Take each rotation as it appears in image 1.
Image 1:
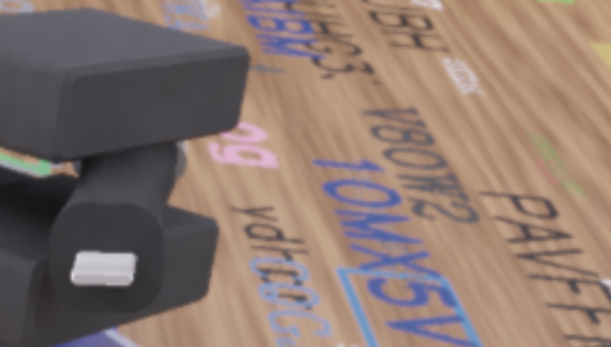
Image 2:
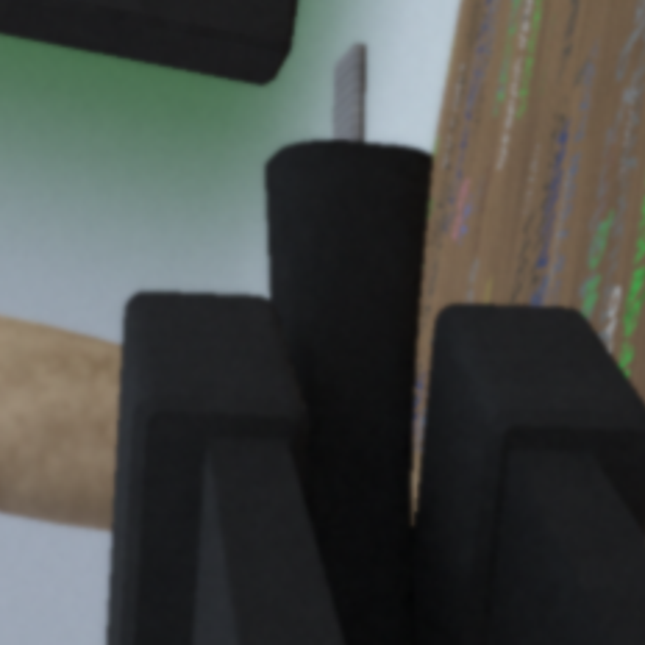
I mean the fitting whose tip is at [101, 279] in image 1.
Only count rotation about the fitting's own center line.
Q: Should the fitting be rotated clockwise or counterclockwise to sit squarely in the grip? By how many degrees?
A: Clockwise, 9°
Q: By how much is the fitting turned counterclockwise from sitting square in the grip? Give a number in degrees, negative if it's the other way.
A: 9
